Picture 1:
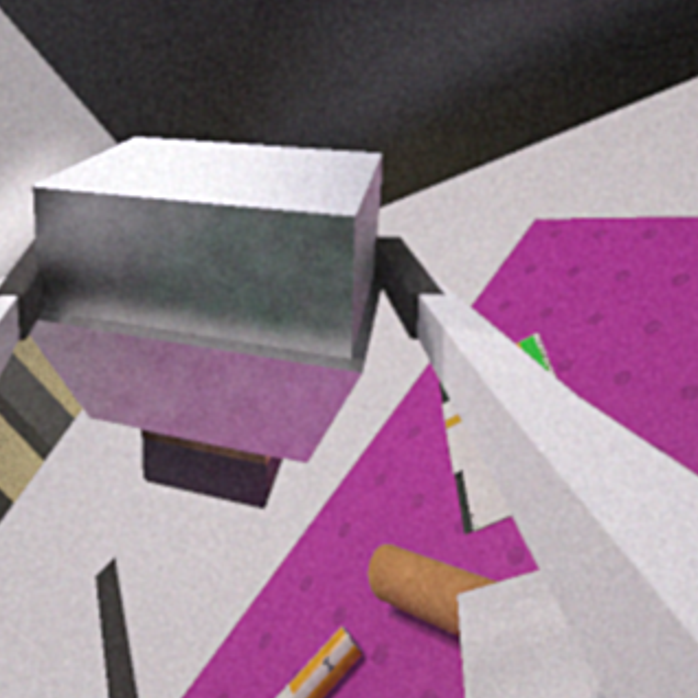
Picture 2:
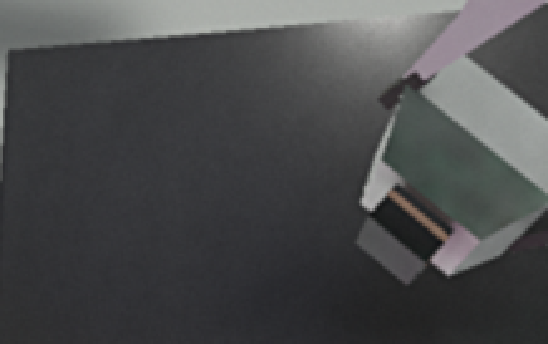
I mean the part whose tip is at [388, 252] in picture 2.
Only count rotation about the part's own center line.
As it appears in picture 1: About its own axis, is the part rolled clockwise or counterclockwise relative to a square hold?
Clockwise
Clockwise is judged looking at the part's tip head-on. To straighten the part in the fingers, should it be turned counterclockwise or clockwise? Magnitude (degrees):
Clockwise, 18 deg
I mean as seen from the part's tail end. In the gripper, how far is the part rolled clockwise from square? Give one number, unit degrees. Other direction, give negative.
+18
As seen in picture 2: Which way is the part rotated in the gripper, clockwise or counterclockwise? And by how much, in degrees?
Counterclockwise, 18 deg
